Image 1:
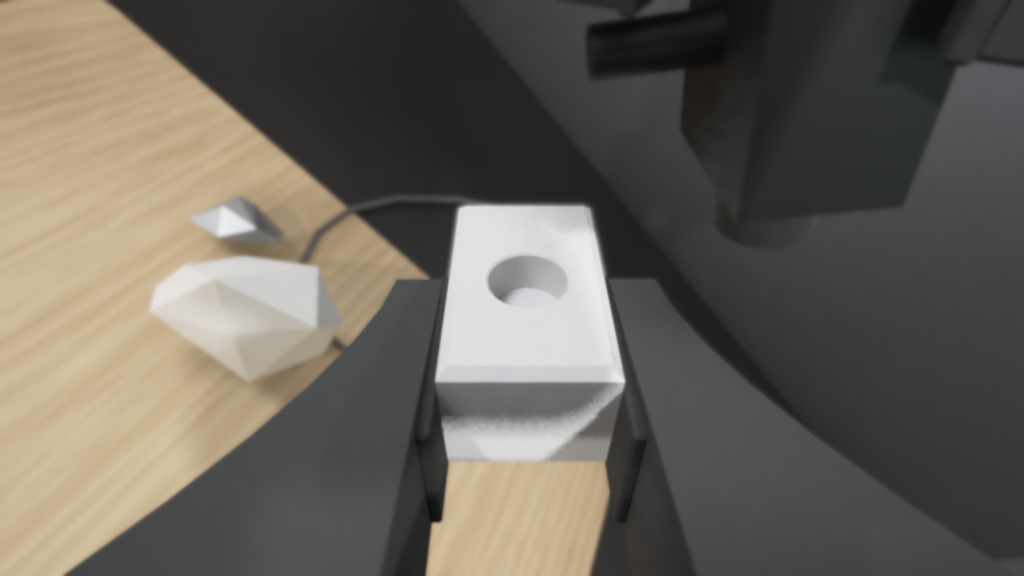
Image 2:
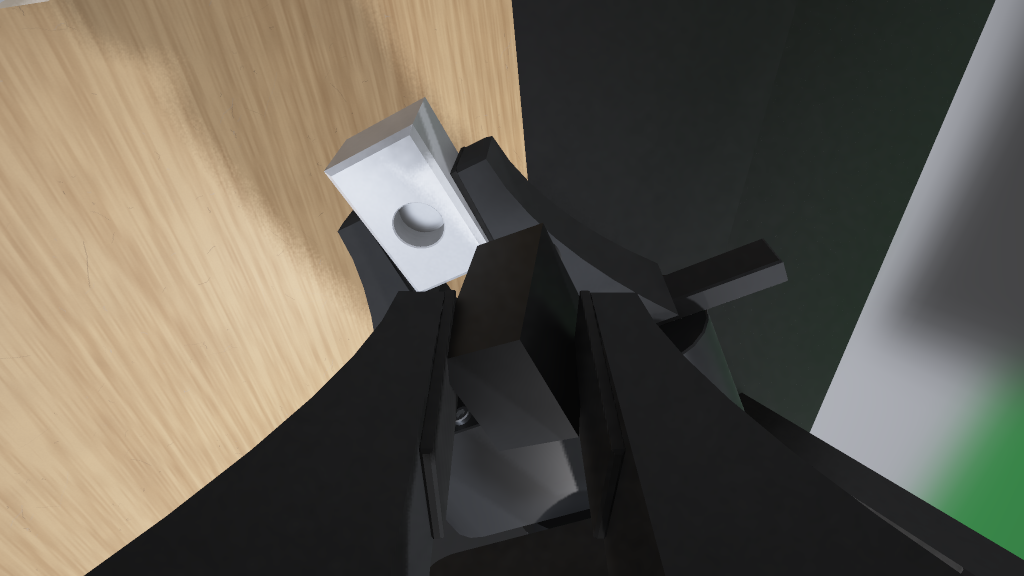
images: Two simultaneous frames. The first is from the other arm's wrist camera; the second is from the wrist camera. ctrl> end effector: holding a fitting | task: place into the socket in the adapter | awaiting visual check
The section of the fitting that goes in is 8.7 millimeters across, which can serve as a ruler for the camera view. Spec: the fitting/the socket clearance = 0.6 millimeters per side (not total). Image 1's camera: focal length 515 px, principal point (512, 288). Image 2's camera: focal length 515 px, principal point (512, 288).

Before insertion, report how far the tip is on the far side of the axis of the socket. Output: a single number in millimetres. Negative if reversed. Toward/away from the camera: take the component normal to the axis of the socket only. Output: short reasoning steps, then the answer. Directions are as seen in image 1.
Image 1: tip at (760, 222), socket at (527, 278)
Image 2: tip at (536, 257), socket at (418, 226)
Let g be the gap along the axis, d the offset away from image 1's camera, and s the offset to the right in image 1
s ≈ 22.8 mm
In image 1 it looks 5.8 mm out along the axis: 0.75 g + 0.64 d - 0.16 s = 5.8
In image 2 it looks -0.8 mm out along the axis: 0.52 g - 0.73 d - 0.44 s = -0.8
Solving: g = 14.5 mm, d = -2.3 mm
Answer: -2.3
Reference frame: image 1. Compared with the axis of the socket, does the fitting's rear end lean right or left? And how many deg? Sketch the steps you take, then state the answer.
Tip at (760, 222)
10 mm back along its center line: (781, 117)
If it were straight, that would be at (801, 119)
The difference has a component of 19.2 px left
At about 13.36 px/mm, that's 19.2 / 13.36 = 1.4 mm
Its rear end leans asin(1.4 / 10) = 8° that way, so its tip points right
Answer: Left, 8°
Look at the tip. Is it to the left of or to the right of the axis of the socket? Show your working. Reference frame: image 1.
Tip at (760, 222), socket at (527, 278)
Gap along the axis ≈ 14.4 mm
Pushed straight in, it lands at (719, 328)
Its miss has a component of 196.6 px right
Scale that way ≈ 8.64 px/mm
Offset = 196.6 / 8.64 = 22.8 mm
Answer: Right
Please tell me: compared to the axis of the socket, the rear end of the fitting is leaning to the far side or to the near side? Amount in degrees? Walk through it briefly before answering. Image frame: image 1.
Tip at (760, 222)
10 mm back along its center line: (781, 117)
If it were straight, that would be at (801, 119)
The difference has a component of 1.1 px to the far side
At about 5.3 px/mm, that's 1.1 / 5.3 = 0.2 mm
Its rear end leans asin(0.2 / 10) = 1° that way, so its tip points to the near side
Answer: Far side, 1°
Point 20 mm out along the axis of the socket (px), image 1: (532, 125)
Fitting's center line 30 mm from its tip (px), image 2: (511, 386)
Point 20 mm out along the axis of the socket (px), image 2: (401, 286)
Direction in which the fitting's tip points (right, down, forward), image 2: [0.15, -0.60, 0.79]
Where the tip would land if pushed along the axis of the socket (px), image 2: (534, 217)
